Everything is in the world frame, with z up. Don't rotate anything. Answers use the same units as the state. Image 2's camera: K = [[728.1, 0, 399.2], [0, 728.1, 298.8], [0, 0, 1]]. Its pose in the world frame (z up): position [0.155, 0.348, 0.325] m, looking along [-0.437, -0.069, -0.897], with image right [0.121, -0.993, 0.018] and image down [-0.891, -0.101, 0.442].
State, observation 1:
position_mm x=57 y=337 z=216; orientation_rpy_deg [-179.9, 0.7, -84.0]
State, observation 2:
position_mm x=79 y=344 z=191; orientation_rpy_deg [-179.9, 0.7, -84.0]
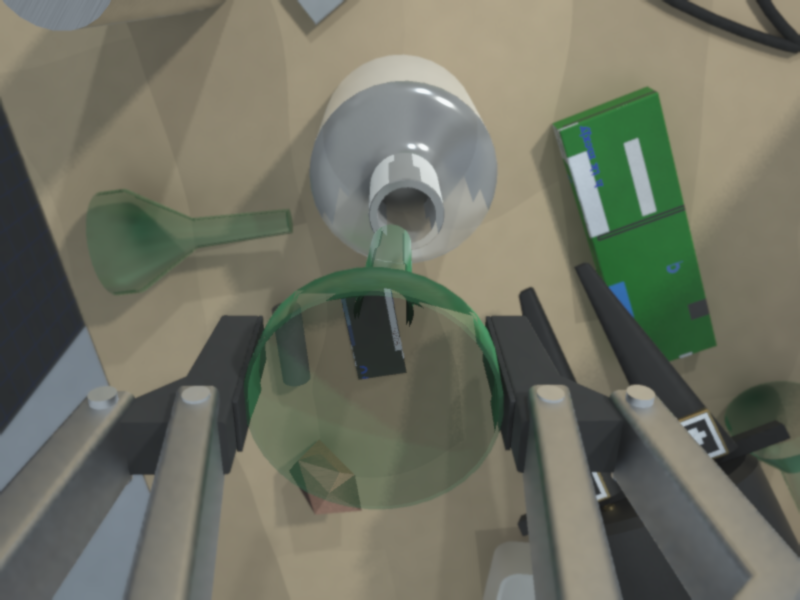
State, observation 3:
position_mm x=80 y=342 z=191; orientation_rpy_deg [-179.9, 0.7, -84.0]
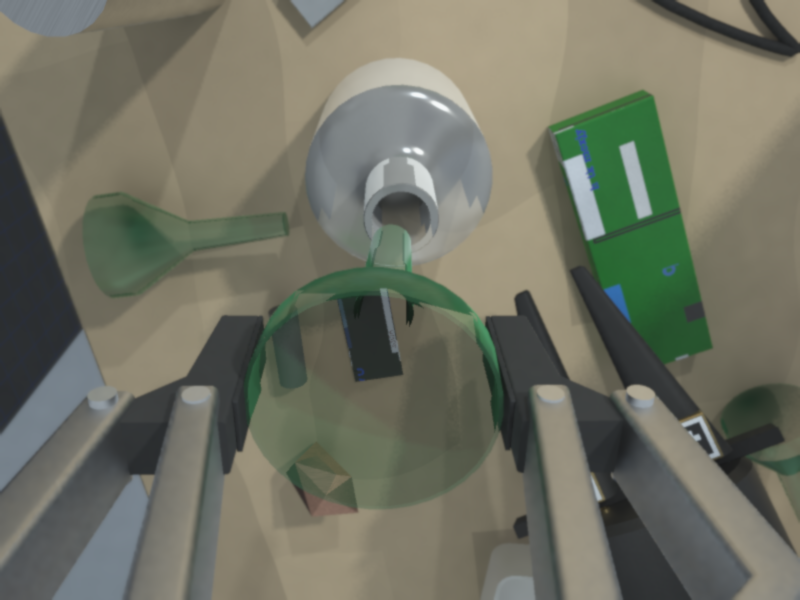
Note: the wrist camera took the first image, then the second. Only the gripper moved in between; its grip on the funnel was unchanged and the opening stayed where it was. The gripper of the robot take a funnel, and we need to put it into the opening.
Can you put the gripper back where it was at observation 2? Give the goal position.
x=79 y=344 z=191
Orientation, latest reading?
[-179.9, 0.7, -84.0]
